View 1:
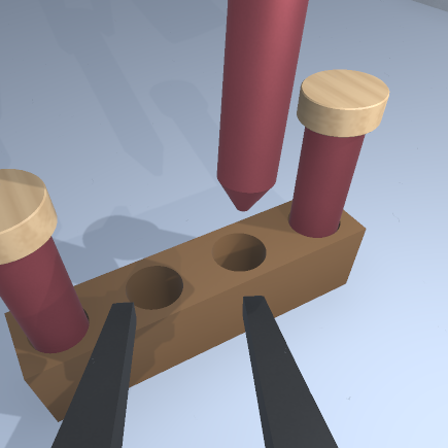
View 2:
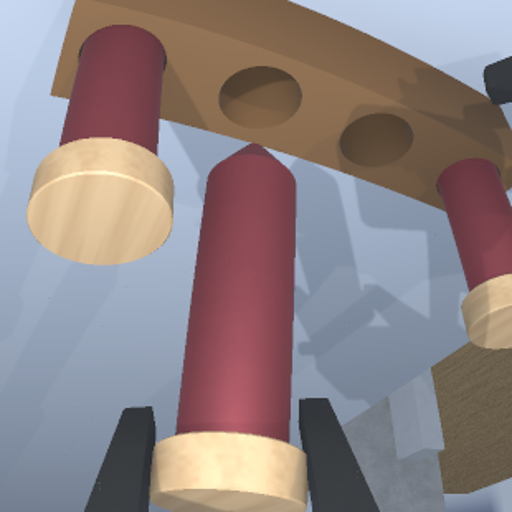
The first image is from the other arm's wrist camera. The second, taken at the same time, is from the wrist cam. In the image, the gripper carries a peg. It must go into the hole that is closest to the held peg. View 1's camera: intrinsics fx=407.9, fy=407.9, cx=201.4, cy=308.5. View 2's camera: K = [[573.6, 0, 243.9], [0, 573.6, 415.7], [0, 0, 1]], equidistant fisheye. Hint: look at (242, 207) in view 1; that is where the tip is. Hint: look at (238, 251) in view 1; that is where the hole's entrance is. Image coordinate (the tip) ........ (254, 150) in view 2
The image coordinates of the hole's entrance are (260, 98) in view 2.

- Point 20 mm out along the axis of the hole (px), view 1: (240, 221)
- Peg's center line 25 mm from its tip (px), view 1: (248, 158)
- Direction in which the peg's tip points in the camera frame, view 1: [-0.03, 0.68, 0.73]
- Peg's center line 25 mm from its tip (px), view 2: (249, 207)
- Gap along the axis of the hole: 25.5 mm
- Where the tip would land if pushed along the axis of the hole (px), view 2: (249, 102)
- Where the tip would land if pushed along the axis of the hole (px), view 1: (240, 246)
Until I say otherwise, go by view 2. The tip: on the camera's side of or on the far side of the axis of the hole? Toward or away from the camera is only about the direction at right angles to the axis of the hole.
Far side
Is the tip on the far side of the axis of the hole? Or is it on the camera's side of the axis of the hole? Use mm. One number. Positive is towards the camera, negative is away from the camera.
-1.1
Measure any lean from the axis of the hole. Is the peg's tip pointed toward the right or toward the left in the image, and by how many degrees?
Toward the right, 6.5°
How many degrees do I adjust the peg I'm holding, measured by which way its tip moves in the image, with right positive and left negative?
-6.5°
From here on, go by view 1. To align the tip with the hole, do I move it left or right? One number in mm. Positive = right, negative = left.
-0.7
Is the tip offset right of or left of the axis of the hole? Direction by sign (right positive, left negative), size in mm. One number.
0.7
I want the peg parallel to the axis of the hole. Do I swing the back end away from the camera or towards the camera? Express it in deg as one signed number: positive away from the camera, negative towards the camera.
-5.6
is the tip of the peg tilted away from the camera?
no
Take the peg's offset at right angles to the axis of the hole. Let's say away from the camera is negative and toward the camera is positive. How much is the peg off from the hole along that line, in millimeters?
-3.8 mm
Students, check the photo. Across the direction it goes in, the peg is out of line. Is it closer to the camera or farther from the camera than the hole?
Farther
